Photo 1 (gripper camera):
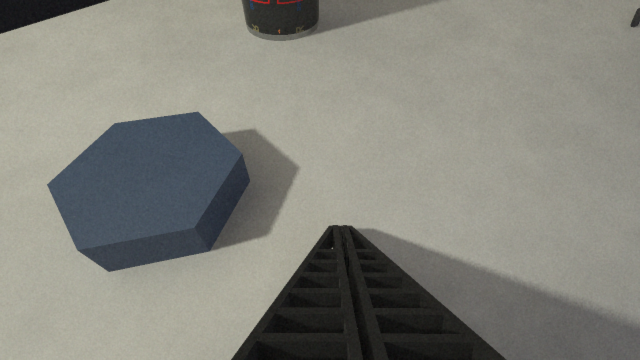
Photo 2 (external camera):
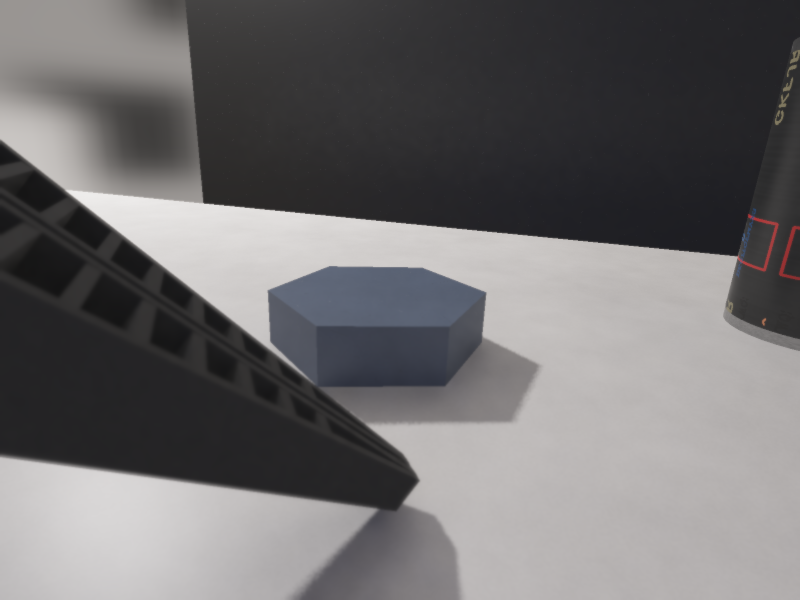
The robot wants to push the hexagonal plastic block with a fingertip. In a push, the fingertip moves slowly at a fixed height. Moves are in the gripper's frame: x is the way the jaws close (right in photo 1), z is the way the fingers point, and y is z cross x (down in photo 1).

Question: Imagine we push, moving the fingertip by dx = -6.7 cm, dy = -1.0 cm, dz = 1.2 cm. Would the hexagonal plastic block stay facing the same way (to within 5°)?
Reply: Yes
